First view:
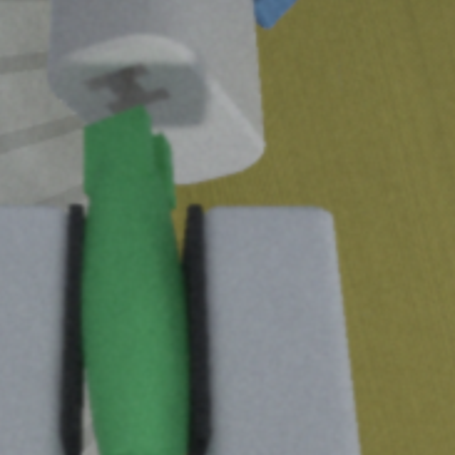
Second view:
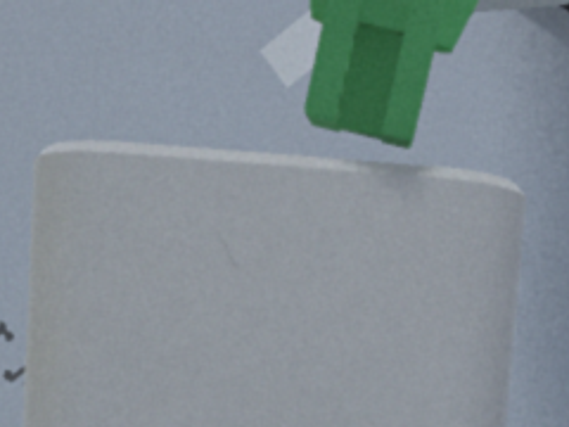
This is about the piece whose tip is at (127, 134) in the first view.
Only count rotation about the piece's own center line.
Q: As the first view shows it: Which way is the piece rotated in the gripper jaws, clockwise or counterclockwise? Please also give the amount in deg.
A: counterclockwise, 27°
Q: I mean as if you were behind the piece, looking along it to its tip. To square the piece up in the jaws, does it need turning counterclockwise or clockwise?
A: clockwise
